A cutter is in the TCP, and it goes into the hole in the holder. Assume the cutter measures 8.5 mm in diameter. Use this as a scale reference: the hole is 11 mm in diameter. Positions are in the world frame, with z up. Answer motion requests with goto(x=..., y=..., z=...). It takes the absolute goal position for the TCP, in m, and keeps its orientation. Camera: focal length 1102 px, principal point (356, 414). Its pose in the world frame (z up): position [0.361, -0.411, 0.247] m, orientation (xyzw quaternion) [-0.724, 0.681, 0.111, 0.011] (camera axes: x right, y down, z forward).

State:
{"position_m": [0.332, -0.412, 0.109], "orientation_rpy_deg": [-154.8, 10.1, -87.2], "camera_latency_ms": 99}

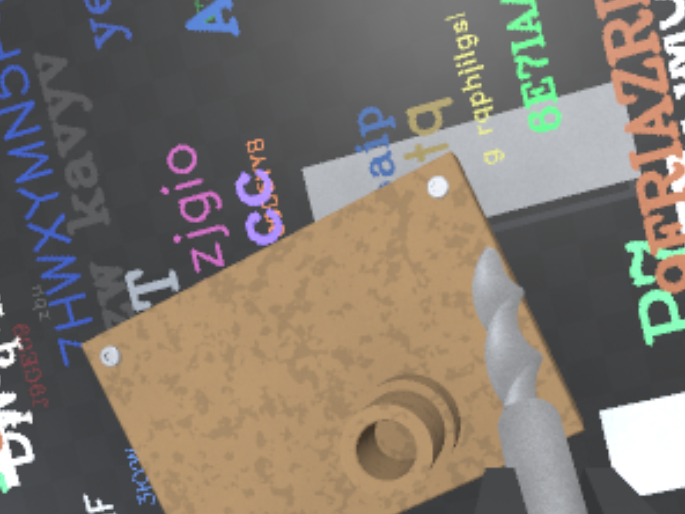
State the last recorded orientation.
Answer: [-154.8, 10.1, -87.2]

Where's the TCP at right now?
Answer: [0.332, -0.412, 0.109]
